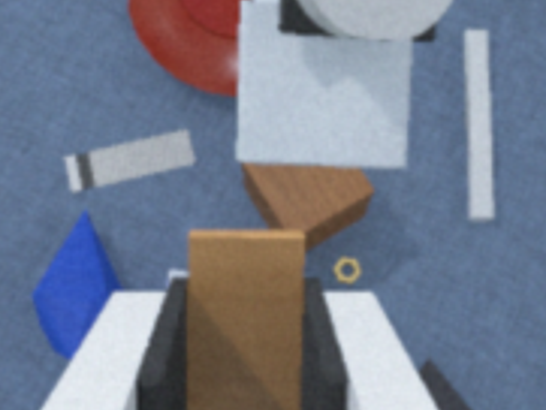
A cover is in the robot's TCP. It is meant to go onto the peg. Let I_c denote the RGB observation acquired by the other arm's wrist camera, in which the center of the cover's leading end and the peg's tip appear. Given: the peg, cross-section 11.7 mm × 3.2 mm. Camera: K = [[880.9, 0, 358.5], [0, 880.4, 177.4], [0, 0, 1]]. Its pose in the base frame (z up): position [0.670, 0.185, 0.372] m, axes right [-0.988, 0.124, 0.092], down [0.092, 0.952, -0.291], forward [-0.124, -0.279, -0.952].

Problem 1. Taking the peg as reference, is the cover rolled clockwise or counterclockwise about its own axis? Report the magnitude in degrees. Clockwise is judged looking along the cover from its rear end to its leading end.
4 degrees clockwise

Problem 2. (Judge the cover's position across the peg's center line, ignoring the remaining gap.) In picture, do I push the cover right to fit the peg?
No

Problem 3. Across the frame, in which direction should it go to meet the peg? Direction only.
left

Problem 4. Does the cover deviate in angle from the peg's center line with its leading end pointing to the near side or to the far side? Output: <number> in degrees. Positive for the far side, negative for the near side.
-1

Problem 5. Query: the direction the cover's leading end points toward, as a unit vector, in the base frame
[0.12, 0.90, -0.43]

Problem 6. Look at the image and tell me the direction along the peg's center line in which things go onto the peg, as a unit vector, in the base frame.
[0.11, 0.89, -0.44]

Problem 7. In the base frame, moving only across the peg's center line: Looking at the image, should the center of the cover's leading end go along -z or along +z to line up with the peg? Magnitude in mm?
3.7 mm +z

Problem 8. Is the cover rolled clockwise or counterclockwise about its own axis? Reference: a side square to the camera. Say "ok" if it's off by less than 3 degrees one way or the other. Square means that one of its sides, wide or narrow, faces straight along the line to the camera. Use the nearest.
ok

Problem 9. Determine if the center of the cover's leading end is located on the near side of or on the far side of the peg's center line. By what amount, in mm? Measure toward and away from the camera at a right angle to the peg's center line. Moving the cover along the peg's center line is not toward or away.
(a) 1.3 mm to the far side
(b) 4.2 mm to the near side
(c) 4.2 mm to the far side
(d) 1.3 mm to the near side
c
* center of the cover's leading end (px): [321, 161]
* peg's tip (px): [247, 234]
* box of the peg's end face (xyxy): [188, 230, 304, 238]
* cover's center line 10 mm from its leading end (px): [324, 67]
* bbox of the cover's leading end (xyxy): [236, 153, 406, 169]
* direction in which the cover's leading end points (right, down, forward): [-0.05, 0.99, 0.14]
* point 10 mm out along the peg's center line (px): [248, 137]
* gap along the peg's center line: 7.3 mm
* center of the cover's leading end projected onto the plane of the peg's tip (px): [319, 227]
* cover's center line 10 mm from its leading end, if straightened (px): [324, 67]
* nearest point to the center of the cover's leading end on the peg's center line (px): [248, 164]
